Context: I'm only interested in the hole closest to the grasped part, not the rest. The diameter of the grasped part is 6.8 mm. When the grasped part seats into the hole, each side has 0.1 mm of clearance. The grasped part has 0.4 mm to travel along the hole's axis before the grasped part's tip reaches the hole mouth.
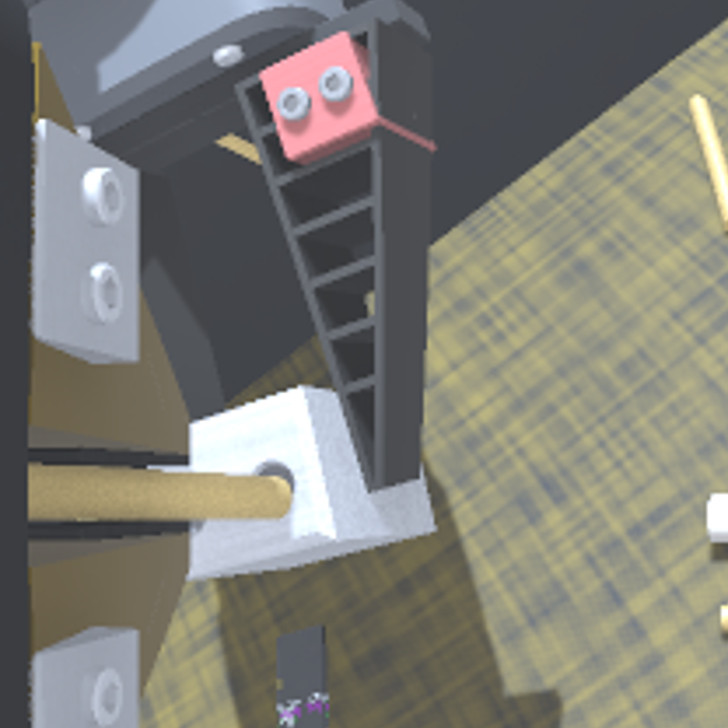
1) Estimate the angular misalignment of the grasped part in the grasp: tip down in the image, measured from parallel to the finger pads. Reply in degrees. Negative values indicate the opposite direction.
1
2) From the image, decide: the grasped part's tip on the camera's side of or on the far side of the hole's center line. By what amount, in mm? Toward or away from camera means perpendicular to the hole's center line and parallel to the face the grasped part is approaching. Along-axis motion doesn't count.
Camera's side, 1 mm
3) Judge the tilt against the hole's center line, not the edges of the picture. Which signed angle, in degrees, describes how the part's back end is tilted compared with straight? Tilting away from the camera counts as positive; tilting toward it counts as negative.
+4°
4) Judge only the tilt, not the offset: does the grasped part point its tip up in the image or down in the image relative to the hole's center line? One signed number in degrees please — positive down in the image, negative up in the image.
1
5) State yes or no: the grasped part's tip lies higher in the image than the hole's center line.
No
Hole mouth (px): [271, 487]
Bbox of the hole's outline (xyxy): [252, 464, 291, 509]
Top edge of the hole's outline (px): [271, 464]
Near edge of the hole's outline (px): [291, 487]
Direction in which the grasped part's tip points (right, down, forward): [0.63, 0.02, 0.77]
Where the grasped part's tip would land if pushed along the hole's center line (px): [275, 498]
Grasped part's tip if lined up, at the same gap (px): [270, 487]
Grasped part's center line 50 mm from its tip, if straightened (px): [59, 500]
